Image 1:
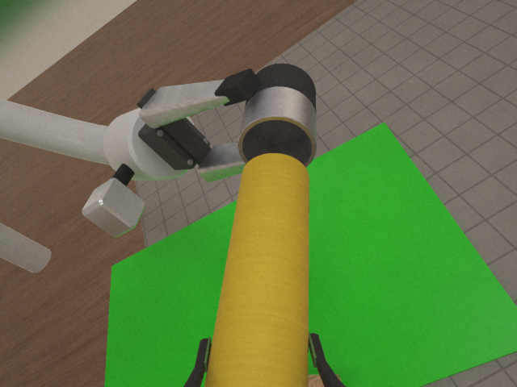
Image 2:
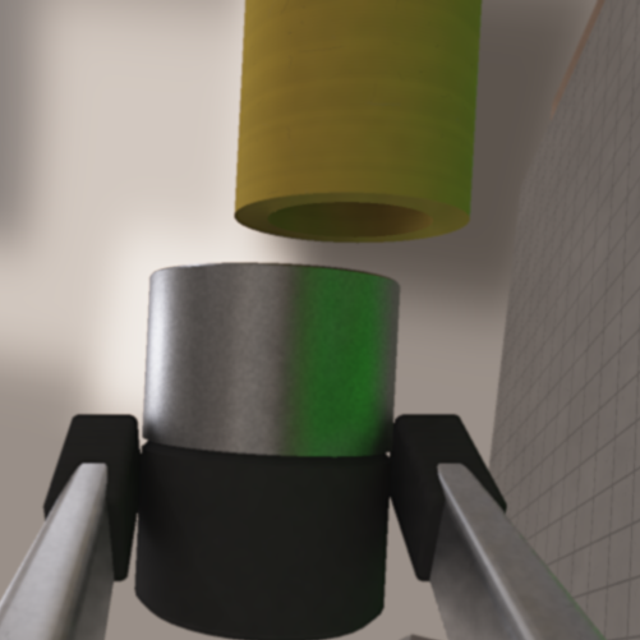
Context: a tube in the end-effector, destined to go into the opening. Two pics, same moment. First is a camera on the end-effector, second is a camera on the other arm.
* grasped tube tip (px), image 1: (275, 178)
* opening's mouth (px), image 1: (276, 148)
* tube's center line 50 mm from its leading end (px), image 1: (268, 254)
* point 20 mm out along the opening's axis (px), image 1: (274, 174)
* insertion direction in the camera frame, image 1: [0.09, -0.72, 0.69]
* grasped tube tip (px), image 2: (348, 221)
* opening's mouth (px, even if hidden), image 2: (273, 281)
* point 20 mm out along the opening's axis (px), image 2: (279, 164)
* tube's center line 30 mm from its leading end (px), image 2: (358, 32)
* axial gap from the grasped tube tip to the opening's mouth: 9.1 mm
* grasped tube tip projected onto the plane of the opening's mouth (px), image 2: (345, 278)
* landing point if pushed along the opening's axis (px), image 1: (276, 167)
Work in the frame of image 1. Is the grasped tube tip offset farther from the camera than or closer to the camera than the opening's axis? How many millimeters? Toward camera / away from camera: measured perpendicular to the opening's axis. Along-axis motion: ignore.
farther, 13.7 mm
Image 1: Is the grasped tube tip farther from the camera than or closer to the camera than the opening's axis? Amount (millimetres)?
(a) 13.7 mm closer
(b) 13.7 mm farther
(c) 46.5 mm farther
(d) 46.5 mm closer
b
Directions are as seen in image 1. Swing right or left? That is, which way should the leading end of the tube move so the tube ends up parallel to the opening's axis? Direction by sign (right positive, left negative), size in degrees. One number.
0
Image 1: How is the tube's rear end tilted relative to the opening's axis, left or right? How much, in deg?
0°
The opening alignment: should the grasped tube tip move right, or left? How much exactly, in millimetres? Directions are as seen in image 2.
left, 11.8 mm
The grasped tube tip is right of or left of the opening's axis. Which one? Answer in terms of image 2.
right
